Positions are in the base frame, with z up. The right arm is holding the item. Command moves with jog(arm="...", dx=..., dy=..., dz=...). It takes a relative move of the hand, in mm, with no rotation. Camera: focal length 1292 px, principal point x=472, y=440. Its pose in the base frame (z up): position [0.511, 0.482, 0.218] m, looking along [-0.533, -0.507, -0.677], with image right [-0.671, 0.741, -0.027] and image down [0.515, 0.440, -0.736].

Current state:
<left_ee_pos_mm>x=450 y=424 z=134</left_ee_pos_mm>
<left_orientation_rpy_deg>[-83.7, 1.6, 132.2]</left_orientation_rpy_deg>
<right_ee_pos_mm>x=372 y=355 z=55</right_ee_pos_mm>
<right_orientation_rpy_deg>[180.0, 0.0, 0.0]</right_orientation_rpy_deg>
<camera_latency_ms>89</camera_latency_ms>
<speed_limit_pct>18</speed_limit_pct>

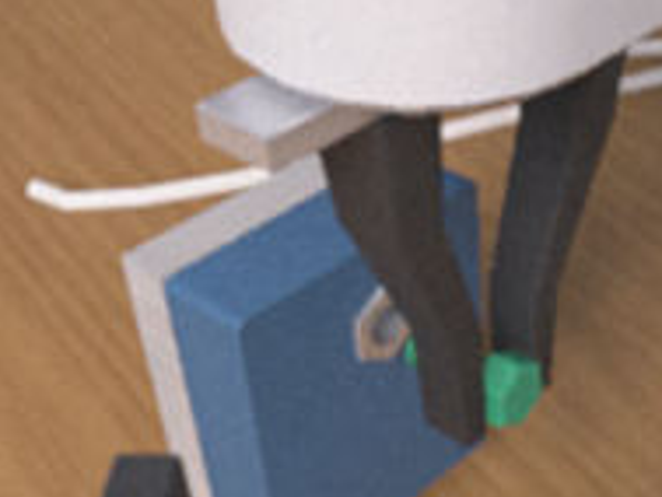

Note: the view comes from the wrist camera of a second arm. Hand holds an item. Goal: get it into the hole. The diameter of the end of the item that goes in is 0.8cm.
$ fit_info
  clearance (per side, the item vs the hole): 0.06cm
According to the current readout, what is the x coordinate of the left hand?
450 mm
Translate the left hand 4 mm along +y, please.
jog(arm="left", dx=0, dy=4, dz=0)
